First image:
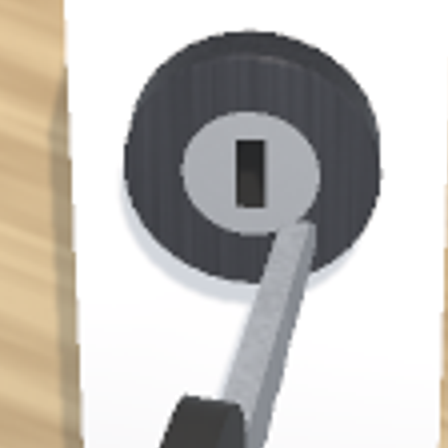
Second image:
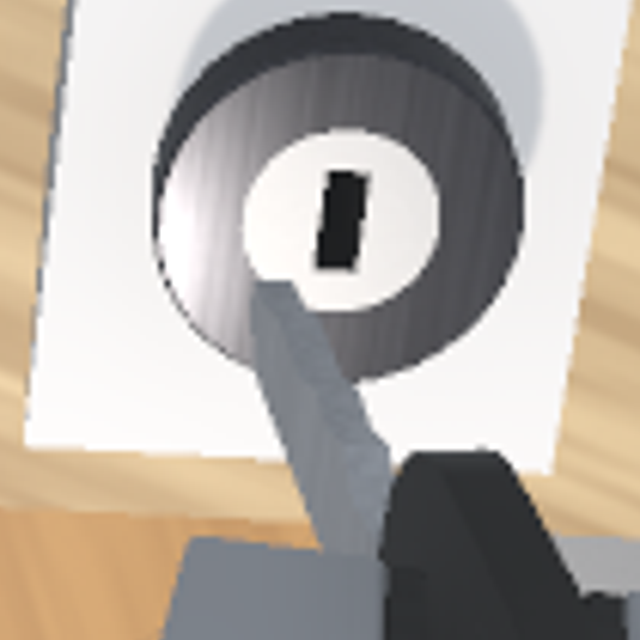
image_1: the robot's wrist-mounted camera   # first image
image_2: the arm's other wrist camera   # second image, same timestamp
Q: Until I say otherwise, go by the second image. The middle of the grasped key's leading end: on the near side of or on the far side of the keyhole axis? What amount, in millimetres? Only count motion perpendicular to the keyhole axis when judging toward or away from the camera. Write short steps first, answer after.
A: The second image: tip at (271,296), keyhole at (341,221)
The first image: tip at (302,233), keyhole at (250,173)
Let g be the gap along the axis, d the offset away from the second image's camera, and s the offset to the right in the second image
s ≈ -4.8 mm
In the second image it looks 3.5 mm out along the axis: 0.49 g + 0.87 d + 0.03 s = 3.5
In the first image it looks 4.3 mm out along the axis: 0.51 g - 0.81 d + 0.3 s = 4.3
Solving: g = 9.5 mm, d = -1.1 mm
Answer: 1.1 mm to the near side

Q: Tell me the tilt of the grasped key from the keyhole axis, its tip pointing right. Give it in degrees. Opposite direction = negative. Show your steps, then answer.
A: Tip at (271,296)
20 mm back along its center line: (351,489)
If it were straight, that would be at (291,505)
The difference has a component of 61.6 px right
At about 19.79 px/mm, that's 61.6 / 19.79 = 3.1 mm
Its back end leans asin(3.1 / 20) = 9° that way, so its tip points left
Answer: -9
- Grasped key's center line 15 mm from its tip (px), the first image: (267,346)
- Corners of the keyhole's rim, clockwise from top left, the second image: (327,169), (371,172), (356,272), (312,269)
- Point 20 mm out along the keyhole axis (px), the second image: (370,403)
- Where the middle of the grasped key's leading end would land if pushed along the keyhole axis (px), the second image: (263,216)
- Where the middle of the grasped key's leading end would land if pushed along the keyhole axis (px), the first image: (305,175)
